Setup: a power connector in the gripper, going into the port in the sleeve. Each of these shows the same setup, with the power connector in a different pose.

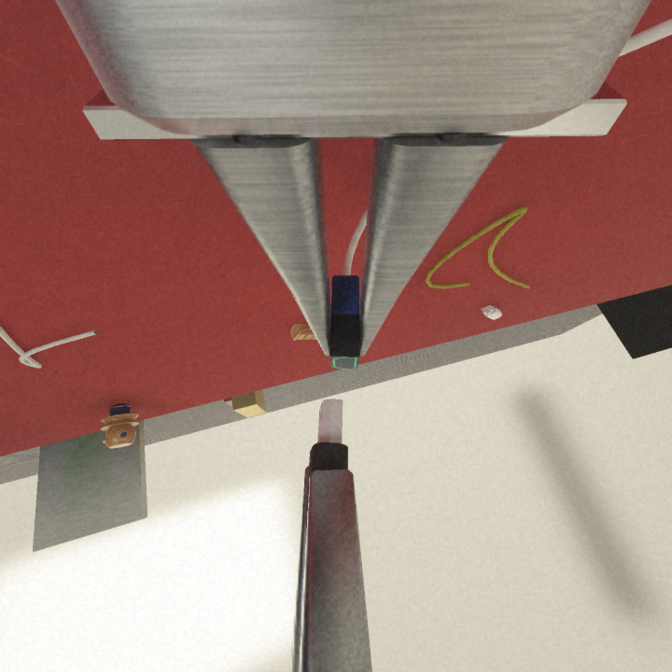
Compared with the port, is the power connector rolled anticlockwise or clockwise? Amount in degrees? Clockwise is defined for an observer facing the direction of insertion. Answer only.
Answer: clockwise, 10.1°
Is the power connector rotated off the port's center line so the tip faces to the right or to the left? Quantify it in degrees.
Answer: right, 0.7°
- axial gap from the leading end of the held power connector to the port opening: 18.1 mm

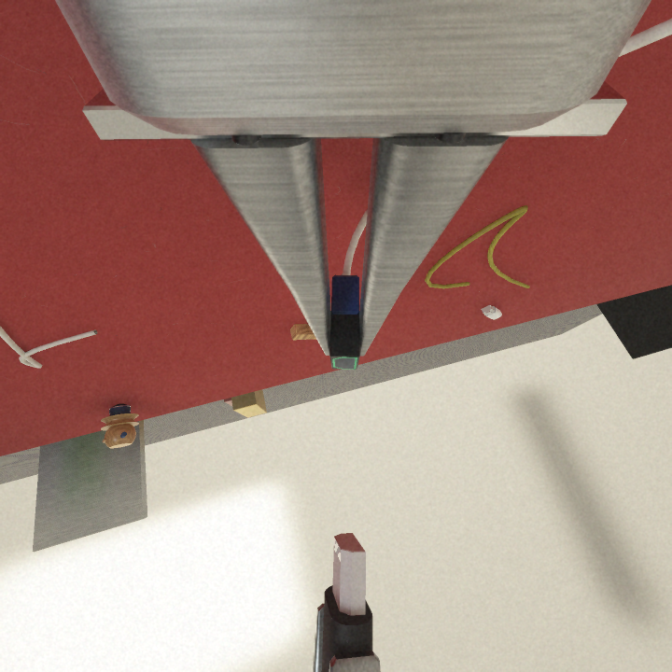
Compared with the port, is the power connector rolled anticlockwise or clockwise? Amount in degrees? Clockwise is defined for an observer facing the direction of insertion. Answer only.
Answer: clockwise, 12.4°
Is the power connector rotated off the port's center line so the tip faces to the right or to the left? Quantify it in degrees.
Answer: right, 0.8°
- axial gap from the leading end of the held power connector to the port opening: 67.6 mm

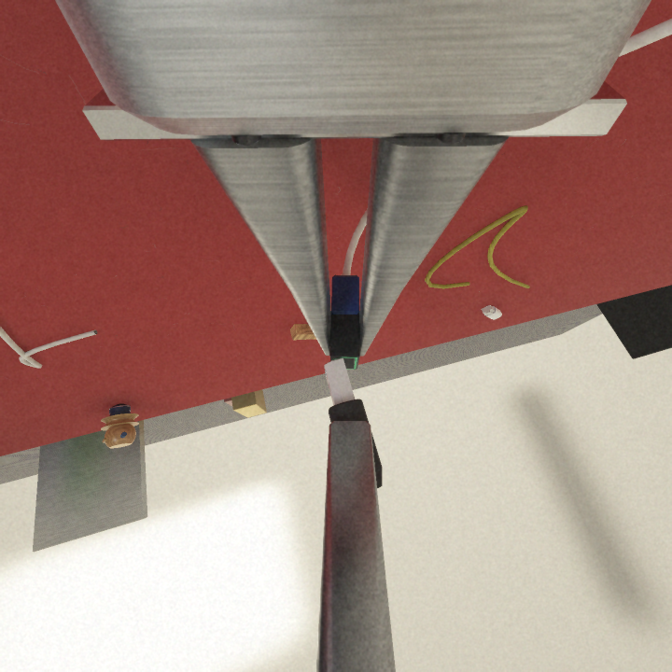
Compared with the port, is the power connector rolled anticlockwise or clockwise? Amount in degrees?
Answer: clockwise, 2.6°
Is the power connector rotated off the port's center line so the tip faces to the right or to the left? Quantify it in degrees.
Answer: left, 16.3°
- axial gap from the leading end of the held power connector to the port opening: 1.9 mm

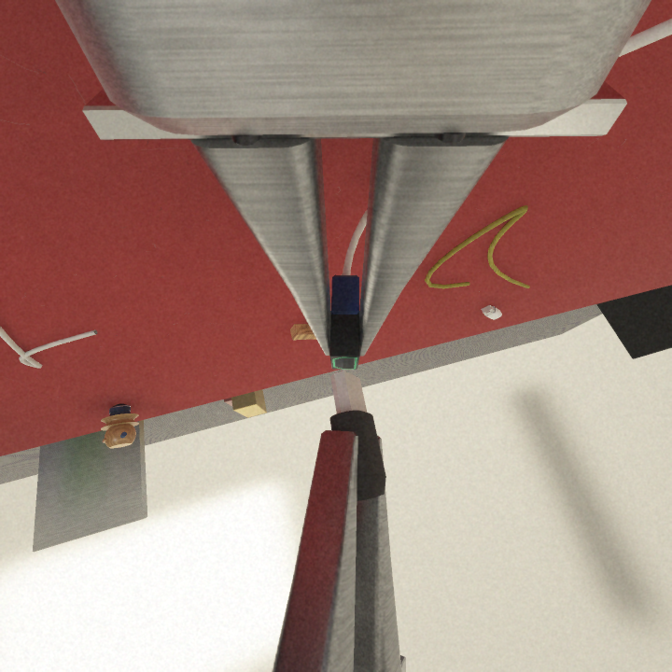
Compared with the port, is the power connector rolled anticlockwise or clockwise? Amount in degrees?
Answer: anticlockwise, 25.4°
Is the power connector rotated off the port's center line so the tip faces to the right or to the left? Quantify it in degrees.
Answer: left, 10.9°
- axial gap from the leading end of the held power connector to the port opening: 4.8 mm

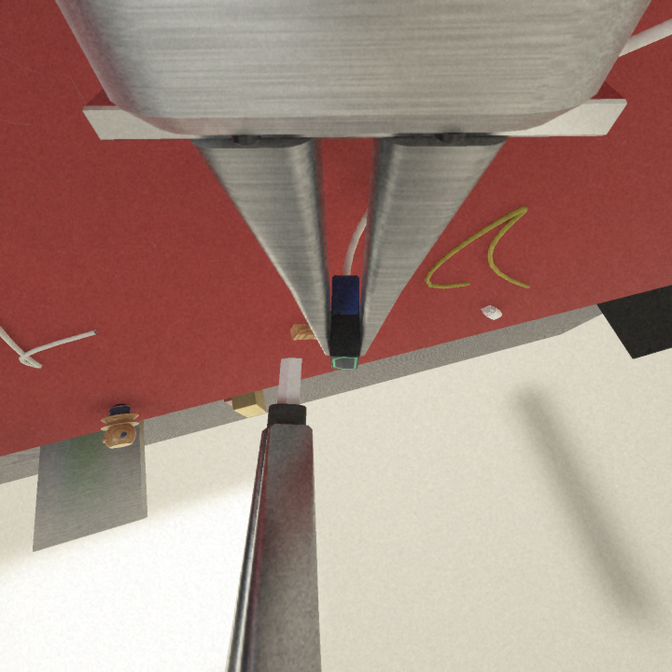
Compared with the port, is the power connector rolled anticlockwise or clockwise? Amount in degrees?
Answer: clockwise, 9.3°
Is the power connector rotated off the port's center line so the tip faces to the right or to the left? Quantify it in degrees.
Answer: 0.0°
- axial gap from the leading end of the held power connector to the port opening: 3.1 mm

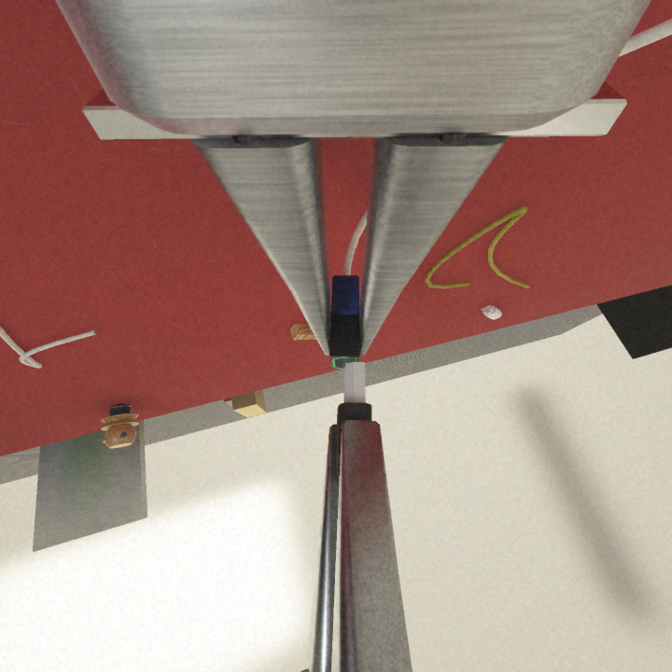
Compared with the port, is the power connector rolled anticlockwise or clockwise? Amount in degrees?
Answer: clockwise, 3.9°
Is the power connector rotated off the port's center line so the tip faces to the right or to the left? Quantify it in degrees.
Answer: 0.0°
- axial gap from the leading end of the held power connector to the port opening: 0.2 mm

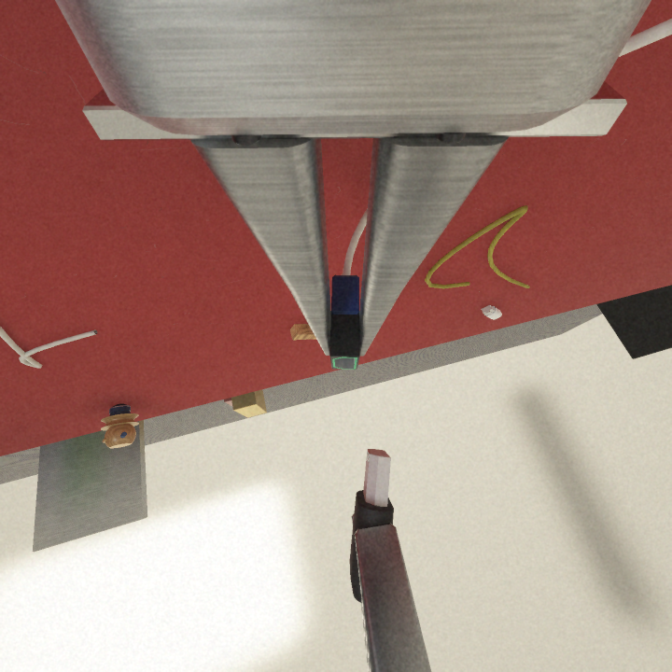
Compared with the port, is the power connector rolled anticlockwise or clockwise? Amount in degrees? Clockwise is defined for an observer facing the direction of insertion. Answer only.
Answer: clockwise, 0.7°
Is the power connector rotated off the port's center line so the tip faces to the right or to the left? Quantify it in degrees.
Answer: right, 6.4°
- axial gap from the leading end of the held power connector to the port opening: 37.0 mm

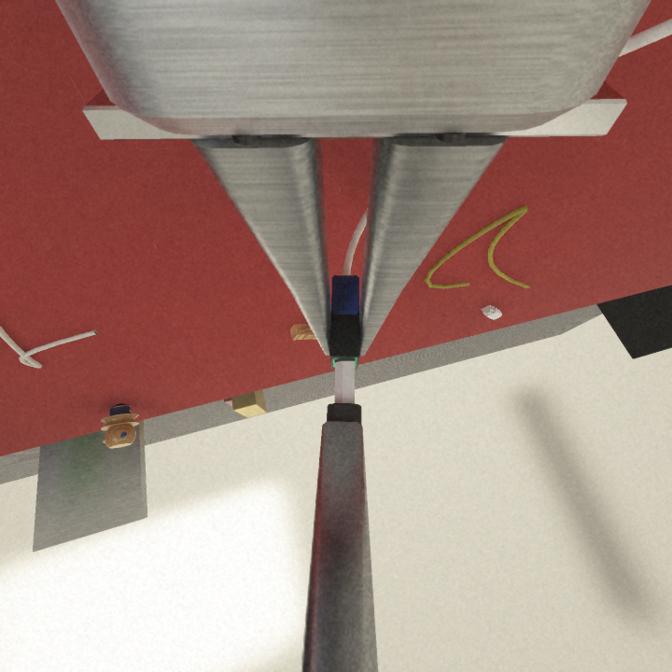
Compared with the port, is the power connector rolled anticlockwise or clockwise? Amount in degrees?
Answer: 0.0°
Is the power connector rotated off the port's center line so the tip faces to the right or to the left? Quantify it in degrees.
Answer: 0.0°
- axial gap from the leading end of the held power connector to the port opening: 1.1 mm
